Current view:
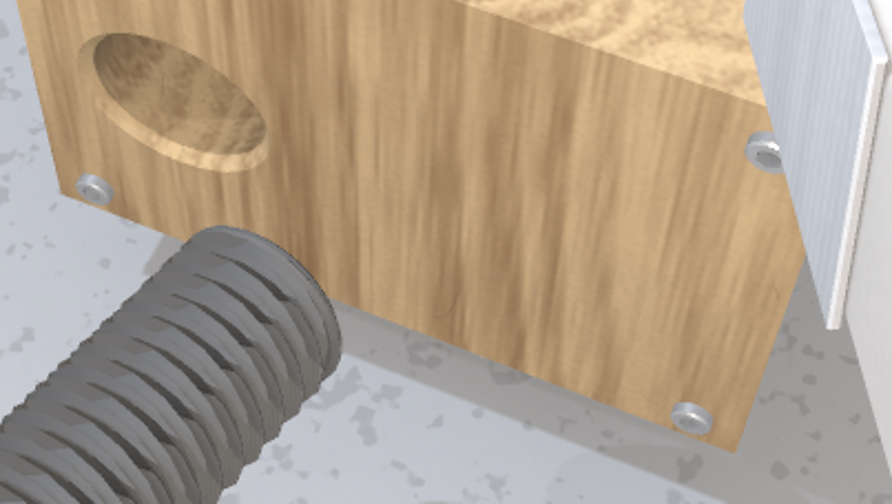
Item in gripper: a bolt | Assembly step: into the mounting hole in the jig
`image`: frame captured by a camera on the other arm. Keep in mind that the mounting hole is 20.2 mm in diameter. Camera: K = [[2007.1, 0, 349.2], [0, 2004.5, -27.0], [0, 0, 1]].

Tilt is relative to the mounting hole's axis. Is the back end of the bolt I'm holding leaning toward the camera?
Yes.
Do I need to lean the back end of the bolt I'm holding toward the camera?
No.
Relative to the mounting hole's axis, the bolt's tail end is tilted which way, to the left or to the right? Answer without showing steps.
left
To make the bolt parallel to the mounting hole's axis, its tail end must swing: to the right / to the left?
right
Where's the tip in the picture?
[264, 302]
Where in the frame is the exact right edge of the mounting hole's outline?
[256, 150]
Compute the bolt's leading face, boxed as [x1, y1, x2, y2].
[192, 227, 340, 375]
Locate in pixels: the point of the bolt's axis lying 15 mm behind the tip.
[171, 399]
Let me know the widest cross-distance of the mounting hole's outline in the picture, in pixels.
191
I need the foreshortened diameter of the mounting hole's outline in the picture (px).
90
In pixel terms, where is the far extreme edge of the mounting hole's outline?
[154, 143]
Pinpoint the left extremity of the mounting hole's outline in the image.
[88, 58]
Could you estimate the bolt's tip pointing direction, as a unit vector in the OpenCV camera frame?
[0.56, -0.50, 0.66]
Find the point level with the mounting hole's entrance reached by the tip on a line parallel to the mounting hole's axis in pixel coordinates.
[333, 168]
